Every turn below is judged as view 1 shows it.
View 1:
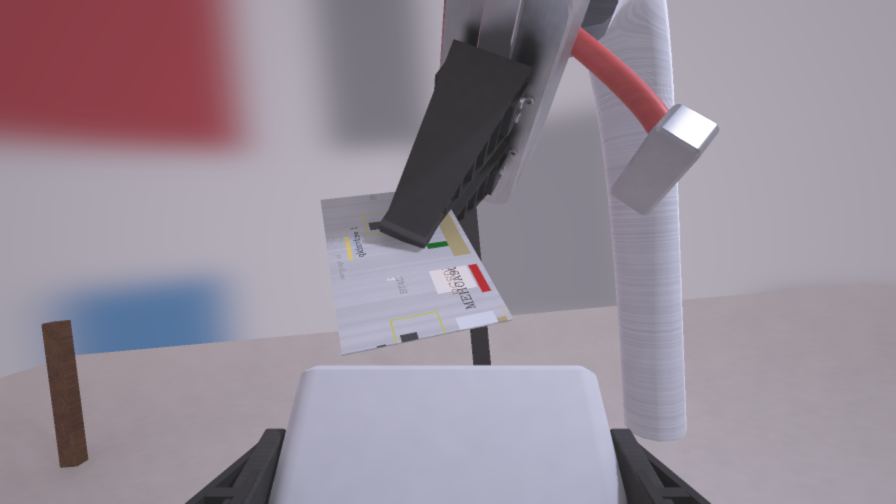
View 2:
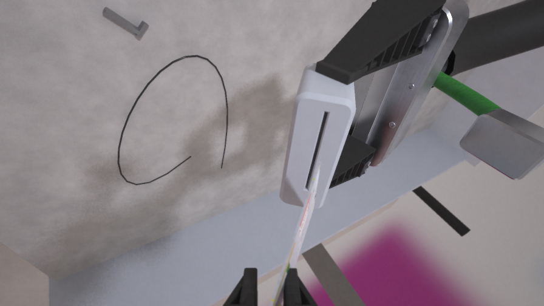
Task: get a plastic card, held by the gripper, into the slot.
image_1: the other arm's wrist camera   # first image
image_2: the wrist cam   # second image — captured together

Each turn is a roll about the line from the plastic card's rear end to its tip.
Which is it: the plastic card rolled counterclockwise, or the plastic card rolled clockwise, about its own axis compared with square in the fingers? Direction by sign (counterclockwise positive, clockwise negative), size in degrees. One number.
-5.4
